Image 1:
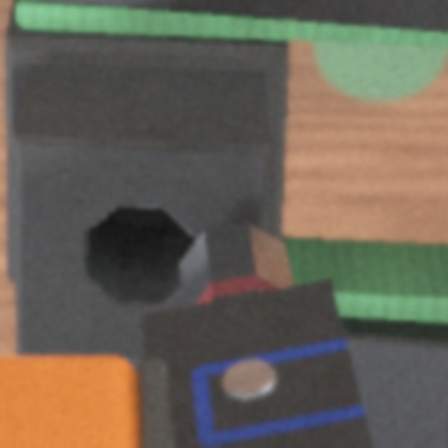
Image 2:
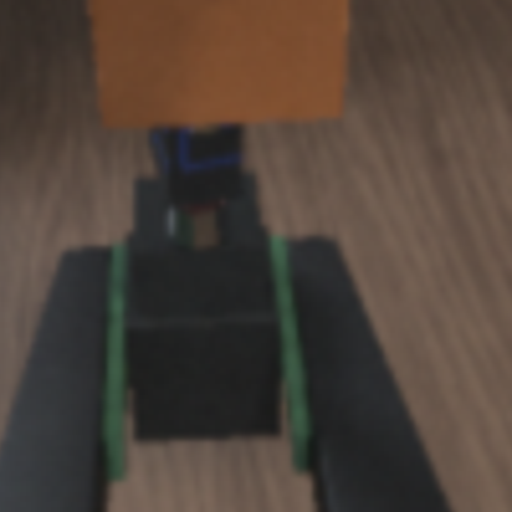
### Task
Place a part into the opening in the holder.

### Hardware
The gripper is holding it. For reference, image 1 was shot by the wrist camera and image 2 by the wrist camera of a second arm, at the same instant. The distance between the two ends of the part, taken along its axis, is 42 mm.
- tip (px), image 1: (235,269)
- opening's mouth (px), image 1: (139,257)
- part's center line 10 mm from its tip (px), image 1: (254,387)
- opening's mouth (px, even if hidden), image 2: (196,208)
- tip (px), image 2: (198,230)
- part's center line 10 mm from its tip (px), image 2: (195,159)
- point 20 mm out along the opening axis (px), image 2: (188,56)
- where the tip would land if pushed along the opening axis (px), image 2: (199,238)
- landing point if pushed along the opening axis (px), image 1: (235,258)
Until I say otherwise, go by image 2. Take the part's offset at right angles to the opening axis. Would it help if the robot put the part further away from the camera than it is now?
Yes
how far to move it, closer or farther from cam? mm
farther, 5.4 mm
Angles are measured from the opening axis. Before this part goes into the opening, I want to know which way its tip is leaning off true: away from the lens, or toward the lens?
Away from the lens
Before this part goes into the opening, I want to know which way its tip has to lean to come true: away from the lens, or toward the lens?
Toward the lens
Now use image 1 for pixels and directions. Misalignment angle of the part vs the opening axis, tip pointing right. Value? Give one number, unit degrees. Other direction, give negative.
-4
